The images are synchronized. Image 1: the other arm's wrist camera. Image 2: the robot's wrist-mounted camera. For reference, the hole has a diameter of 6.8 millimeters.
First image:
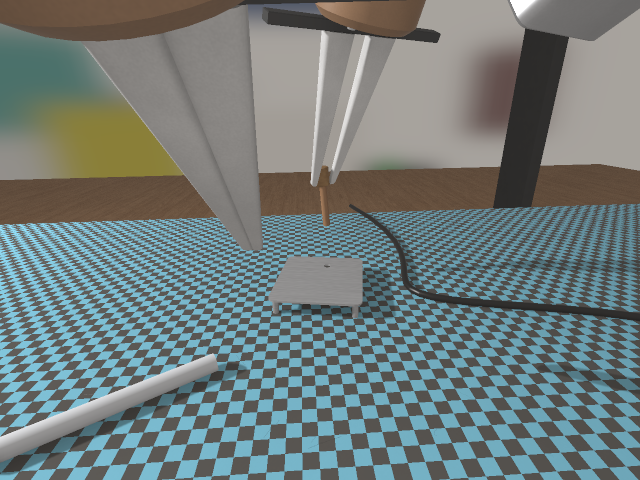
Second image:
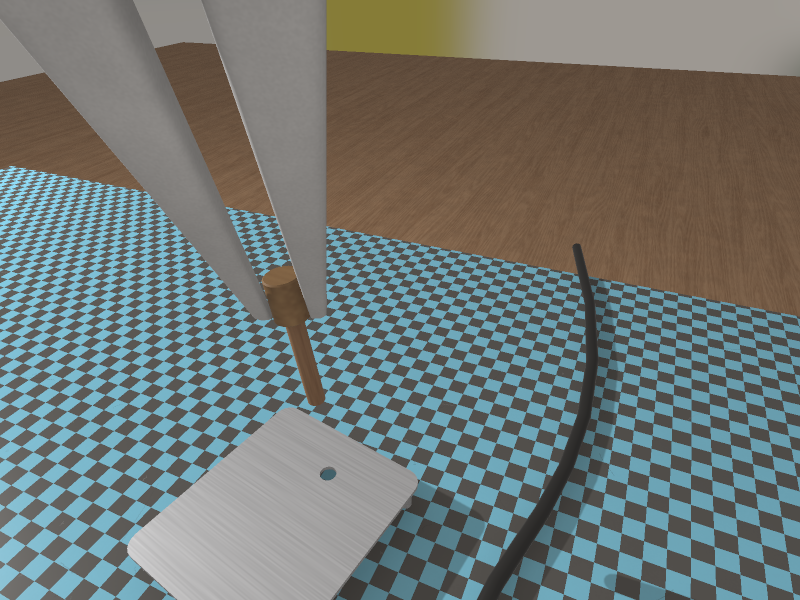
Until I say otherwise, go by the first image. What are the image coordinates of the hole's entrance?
[327, 265]
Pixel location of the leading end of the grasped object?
[326, 224]
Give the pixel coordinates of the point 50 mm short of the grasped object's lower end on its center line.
[321, 170]
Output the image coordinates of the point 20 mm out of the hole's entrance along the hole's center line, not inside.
[327, 246]
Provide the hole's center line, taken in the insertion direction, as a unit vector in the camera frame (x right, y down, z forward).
[0.02, 0.93, 0.36]
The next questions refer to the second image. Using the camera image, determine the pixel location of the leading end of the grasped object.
[316, 399]
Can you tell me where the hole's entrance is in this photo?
[328, 473]
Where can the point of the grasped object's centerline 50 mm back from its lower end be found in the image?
[283, 283]
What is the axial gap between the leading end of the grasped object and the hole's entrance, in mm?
41.4 mm
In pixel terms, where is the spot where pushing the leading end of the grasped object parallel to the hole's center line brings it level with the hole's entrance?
[328, 473]
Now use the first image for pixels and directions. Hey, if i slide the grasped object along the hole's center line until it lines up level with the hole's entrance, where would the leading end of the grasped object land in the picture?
[327, 265]
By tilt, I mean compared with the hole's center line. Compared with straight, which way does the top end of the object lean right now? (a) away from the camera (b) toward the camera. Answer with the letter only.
b
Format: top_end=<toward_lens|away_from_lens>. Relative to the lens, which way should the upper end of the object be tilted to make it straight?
top_end=away_from_lens
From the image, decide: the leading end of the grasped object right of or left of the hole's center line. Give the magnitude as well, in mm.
left, 0.1 mm
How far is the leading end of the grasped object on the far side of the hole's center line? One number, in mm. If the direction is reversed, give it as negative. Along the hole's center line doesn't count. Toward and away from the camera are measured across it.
0.1
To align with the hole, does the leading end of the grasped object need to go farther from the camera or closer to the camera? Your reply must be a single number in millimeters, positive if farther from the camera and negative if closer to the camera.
-0.1
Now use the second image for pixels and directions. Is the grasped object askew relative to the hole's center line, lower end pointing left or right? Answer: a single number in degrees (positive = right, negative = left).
5
